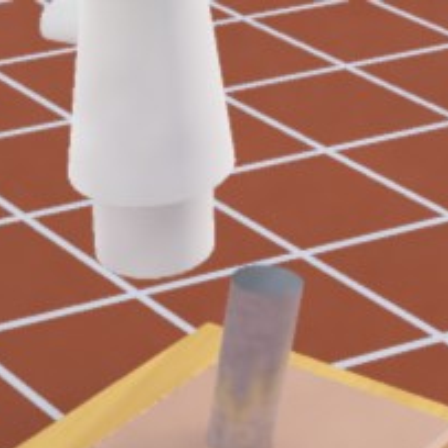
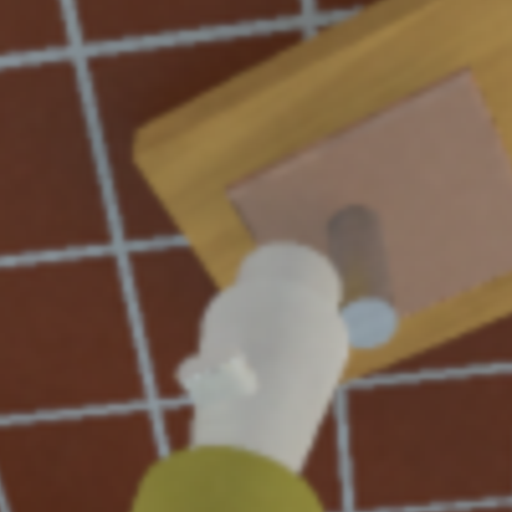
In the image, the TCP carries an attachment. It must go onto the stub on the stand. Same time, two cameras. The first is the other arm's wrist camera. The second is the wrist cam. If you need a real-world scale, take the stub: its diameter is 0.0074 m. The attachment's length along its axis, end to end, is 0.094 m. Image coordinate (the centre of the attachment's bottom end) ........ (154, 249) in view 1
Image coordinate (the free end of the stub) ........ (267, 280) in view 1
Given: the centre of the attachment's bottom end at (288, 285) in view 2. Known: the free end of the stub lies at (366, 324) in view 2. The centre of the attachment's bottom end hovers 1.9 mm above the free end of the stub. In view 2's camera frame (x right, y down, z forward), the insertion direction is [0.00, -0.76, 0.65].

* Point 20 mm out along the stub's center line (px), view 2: (380, 434)
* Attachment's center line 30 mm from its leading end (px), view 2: (243, 463)
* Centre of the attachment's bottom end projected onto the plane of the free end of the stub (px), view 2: (288, 276)
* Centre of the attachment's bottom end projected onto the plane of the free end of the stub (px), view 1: (152, 265)

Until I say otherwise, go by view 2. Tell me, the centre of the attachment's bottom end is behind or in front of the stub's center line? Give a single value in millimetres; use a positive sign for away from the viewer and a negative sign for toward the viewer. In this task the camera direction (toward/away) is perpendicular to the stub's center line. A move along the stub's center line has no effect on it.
-8.3

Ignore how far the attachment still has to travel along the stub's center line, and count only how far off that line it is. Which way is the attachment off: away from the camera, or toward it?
toward

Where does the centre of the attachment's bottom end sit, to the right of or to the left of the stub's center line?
Left

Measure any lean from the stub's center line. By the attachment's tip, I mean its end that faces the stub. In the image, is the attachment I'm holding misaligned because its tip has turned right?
Yes

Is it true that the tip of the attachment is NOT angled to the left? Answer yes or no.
yes

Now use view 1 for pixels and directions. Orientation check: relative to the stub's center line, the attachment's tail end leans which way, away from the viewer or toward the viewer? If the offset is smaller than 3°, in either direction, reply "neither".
Toward

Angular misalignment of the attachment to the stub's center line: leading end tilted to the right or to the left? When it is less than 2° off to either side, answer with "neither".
Right

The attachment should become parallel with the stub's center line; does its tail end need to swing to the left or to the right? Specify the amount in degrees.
Right, 8°
